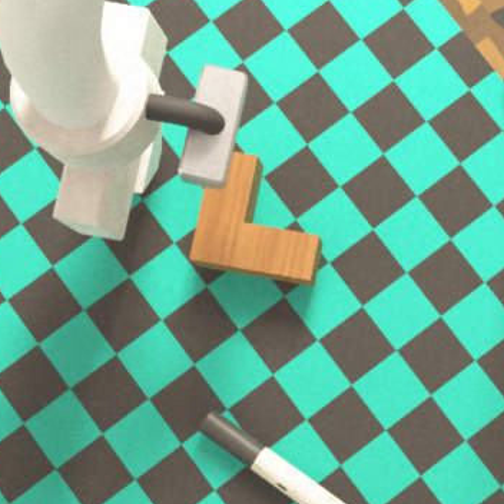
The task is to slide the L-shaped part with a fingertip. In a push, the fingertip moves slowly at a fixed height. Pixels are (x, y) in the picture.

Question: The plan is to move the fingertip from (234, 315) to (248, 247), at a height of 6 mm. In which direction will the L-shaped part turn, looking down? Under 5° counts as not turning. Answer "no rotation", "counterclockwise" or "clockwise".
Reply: no rotation
